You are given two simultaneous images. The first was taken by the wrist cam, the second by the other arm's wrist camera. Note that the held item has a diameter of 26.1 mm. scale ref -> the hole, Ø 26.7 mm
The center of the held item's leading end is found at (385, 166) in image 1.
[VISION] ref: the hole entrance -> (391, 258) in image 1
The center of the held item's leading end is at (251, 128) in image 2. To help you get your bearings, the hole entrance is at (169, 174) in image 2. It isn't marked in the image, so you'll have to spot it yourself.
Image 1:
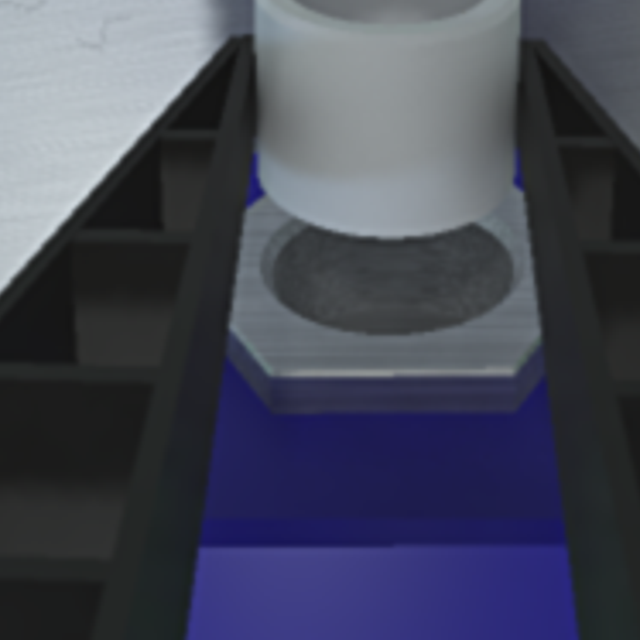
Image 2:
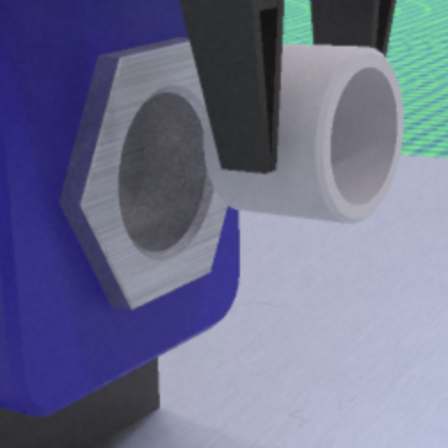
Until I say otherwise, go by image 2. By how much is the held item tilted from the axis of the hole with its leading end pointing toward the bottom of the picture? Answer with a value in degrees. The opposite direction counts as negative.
1
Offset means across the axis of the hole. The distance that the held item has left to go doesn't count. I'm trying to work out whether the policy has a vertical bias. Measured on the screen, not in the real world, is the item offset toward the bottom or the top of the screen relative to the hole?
Top
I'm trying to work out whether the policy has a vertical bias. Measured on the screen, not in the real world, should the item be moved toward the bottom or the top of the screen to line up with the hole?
Bottom
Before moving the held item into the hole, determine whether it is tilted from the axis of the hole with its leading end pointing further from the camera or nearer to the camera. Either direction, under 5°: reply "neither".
neither
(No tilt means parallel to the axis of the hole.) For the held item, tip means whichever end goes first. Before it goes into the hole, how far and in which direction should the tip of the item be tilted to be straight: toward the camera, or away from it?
3° toward the camera
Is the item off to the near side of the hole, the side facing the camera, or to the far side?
near
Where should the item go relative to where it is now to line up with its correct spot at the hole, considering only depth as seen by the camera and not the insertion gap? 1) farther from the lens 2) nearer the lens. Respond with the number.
1
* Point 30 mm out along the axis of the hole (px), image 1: (382, 5)
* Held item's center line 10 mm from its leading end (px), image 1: (386, 78)
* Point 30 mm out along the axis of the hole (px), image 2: (327, 193)
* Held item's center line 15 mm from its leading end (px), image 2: (332, 134)
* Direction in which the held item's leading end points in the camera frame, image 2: [-0.80, -0.20, 0.57]
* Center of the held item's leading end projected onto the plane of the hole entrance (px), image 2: (168, 120)
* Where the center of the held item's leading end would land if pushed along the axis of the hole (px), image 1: (391, 304)
